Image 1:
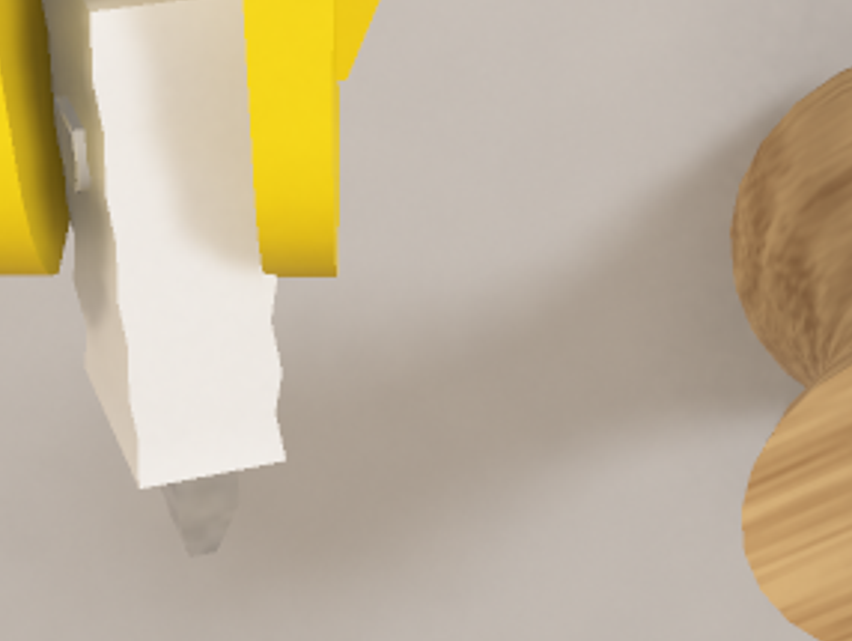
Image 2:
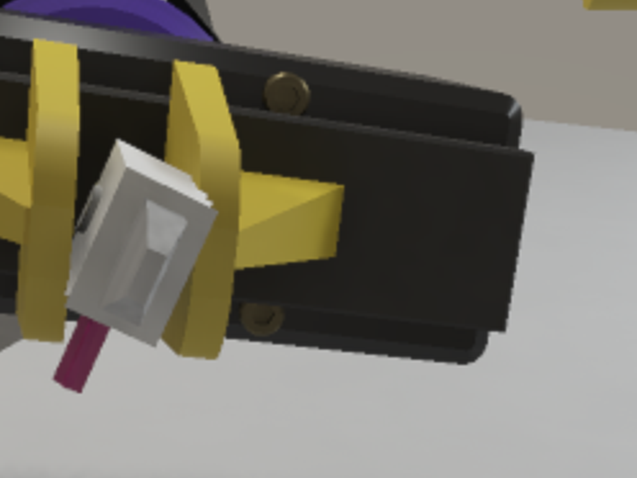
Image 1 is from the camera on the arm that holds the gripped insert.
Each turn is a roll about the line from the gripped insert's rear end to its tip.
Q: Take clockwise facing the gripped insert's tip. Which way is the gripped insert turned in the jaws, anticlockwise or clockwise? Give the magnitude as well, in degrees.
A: 19 deg clockwise

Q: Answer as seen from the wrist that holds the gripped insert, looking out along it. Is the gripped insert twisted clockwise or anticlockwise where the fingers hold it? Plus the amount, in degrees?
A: 19 deg anticlockwise

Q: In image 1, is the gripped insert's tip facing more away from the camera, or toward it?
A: away

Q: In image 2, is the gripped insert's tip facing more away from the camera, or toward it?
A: toward
